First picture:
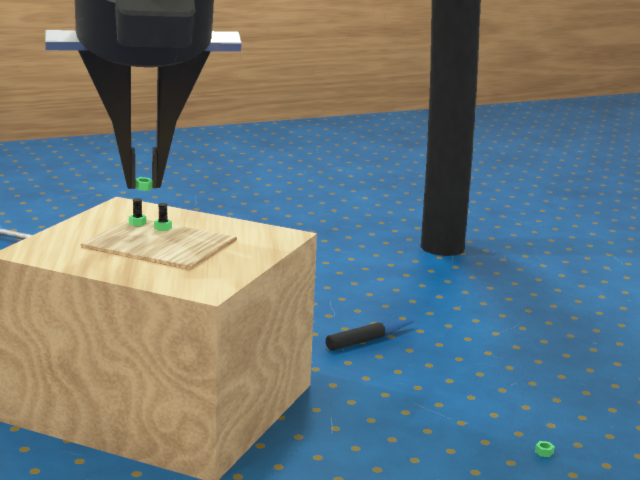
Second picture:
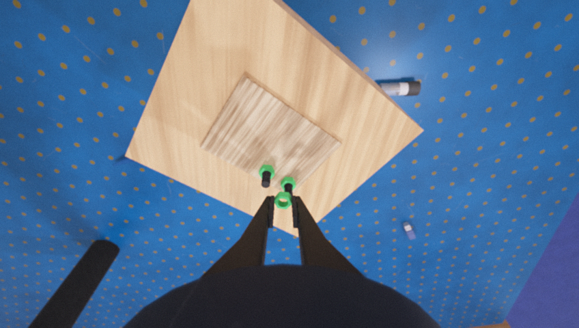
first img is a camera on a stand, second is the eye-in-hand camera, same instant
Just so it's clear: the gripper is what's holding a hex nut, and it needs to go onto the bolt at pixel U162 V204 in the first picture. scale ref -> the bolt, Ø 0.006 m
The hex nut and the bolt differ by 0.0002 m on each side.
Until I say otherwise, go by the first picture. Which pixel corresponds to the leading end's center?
[143, 187]
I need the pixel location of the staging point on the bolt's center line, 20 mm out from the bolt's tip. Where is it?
[162, 173]
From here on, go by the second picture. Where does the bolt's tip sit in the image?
[265, 184]
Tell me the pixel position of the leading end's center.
[283, 197]
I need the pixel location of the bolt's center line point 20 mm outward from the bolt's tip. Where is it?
[263, 207]
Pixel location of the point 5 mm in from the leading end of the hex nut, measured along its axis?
[282, 202]
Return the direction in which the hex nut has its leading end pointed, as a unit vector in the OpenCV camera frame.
[0.09, -0.52, 0.85]
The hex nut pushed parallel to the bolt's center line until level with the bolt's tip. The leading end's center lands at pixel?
[283, 186]
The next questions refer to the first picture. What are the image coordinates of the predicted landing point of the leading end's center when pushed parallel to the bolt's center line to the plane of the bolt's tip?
[143, 203]
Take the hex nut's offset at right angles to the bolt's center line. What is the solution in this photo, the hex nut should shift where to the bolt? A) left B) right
B
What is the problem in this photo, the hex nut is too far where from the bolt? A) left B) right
A
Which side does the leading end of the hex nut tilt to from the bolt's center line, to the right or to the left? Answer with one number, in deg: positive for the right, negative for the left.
-6
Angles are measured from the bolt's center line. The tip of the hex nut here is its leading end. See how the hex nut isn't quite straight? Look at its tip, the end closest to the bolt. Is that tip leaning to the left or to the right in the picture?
Left
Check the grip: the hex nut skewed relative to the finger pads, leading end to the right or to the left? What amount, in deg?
Hard to tell from this view: probably between 24° left and 5° right. A closer look or another angle would help.
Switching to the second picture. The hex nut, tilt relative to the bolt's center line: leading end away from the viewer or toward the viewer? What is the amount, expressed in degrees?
4° away
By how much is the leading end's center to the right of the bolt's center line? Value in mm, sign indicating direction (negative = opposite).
11.8
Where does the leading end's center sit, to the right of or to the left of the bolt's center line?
right
